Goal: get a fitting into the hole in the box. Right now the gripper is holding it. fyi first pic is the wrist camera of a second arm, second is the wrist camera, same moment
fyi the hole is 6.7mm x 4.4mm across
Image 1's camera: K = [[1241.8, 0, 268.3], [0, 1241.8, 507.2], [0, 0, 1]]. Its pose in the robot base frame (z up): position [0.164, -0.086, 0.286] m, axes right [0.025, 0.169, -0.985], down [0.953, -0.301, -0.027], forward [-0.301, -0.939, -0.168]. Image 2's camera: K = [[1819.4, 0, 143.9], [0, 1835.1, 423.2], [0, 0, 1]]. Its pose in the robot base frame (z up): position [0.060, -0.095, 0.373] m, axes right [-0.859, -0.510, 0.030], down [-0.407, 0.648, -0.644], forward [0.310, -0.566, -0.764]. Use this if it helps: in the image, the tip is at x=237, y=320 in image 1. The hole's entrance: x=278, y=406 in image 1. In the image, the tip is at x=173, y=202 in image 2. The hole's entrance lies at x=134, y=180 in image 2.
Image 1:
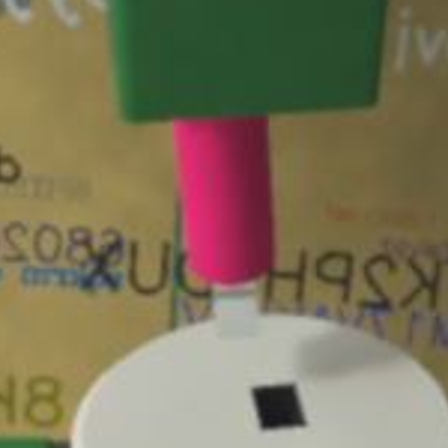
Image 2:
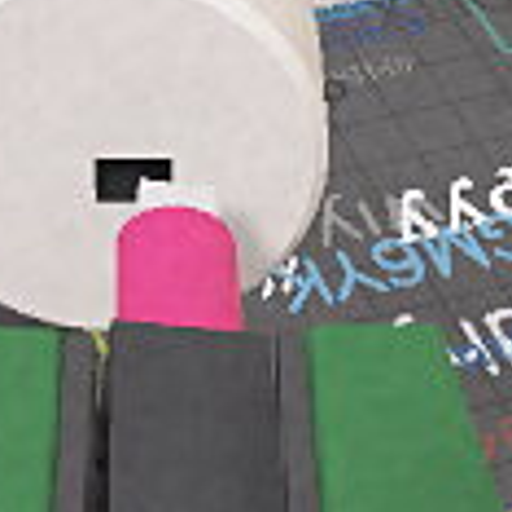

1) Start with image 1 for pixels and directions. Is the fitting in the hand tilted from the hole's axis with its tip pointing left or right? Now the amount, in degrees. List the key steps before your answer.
Tip at x=237, y=320
10 mm back along its center line: x=229, y=227
If it were straight, that would be at x=236, y=228
The difference has a component of 6.7 px left
At about 11.13 px/mm, that's 6.7 / 11.13 = 0.6 mm
Its rear end leans asin(0.6 / 10) = 3° that way, so its tip points right
Answer: Right, 3°

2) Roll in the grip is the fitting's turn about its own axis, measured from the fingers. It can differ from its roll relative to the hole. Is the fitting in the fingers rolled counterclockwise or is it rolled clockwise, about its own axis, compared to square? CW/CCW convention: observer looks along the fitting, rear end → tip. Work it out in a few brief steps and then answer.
Across its tip, its midline runs from x=217, y=321 to x=257, y=319
Square in the fingers, that would run from x=217, y=323 to x=257, y=318
So it's rolled about 9° clockwise
Answer: Clockwise

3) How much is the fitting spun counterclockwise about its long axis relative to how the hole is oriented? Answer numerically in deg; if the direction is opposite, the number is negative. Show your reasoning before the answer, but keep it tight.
Across its tip, its midline runs from x=217, y=321 to x=257, y=319
Matched to the hole, that would run from x=217, y=323 to x=257, y=318
So it's rolled about 9° clockwise
Answer: -9

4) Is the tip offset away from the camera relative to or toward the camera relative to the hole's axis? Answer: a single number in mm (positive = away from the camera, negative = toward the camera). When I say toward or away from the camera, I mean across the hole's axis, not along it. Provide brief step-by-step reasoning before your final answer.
Image 1: tip at x=237, y=320, hole at x=278, y=406
Image 2: tip at x=173, y=202, hole at x=134, y=180
Let g be the gap along the axis, d the offset away from image 1's camera, and s the offset to the right in image 1
s ≈ -3.9 mm
In image 1 it looks 8.1 mm out along the axis: 0.78 g + 0.63 d + 0.01 s = 8.1
In image 2 it looks 3.4 mm across the axis (right is positive): 1.0 d - 0.08 s = 3.4
Solving: g = 7.9 mm, d = 3.1 mm
Answer: 3.1

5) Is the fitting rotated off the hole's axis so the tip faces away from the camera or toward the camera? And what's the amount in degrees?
Toward, 2°

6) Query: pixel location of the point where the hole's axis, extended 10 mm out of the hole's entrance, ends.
x=279, y=322

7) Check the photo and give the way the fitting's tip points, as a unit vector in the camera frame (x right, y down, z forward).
[0.06, 0.74, 0.67]

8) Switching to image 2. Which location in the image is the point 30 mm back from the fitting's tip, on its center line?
x=183, y=434

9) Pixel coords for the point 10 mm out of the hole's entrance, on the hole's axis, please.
x=130, y=250

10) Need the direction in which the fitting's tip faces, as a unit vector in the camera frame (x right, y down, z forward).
[-0.01, -0.63, 0.78]

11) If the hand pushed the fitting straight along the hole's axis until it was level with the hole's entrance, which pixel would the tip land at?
x=175, y=147

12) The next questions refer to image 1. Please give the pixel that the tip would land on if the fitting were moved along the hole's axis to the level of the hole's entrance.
x=238, y=387
